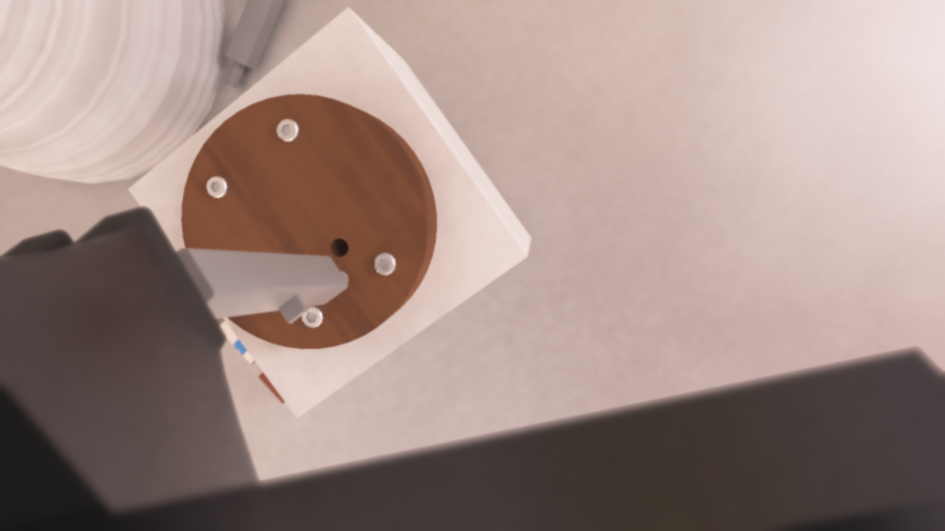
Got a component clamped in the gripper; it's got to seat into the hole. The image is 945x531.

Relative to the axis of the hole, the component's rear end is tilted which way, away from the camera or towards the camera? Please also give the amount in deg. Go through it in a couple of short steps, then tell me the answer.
Tip at (340, 279)
30 mm back along its center line: (271, 282)
If it were straight, that would be at (283, 304)
The difference has a component of 3.8 px away from the camera
At about 5.59 px/mm, that's 3.8 / 5.59 = 0.7 mm
Its rear end leans asin(0.7 / 30) = 1° that way, so its tip points towards the camera
Final answer: away, 1°
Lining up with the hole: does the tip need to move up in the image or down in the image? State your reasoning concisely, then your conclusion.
Tip at (340, 279), hole at (339, 247)
Gap along the axis ≈ 2.1 mm
Pushed straight in, it lands at (343, 278)
Its miss has a component of 30.2 px down in the image
Scale that way ≈ 4.56 px/mm
Offset = 30.2 / 4.56 = 6.6 mm
Final answer: up
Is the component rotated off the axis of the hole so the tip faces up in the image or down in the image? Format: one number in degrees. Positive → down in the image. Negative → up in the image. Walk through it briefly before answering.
Tip at (340, 279)
30 mm back along its center line: (271, 282)
If it were straight, that would be at (283, 304)
The difference has a component of 25.3 px up in the image
At about 5.93 px/mm, that's 25.3 / 5.93 = 4.3 mm
Its rear end leans asin(4.3 / 30) = 8° that way, so its tip points down in the image
Final answer: +8
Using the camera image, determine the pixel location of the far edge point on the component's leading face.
(332, 282)
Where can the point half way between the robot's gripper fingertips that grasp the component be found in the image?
(130, 291)
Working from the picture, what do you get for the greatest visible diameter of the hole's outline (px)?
19 px
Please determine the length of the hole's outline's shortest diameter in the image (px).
18 px
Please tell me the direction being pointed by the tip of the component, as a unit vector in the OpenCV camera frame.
[0.18, 0.01, 0.98]
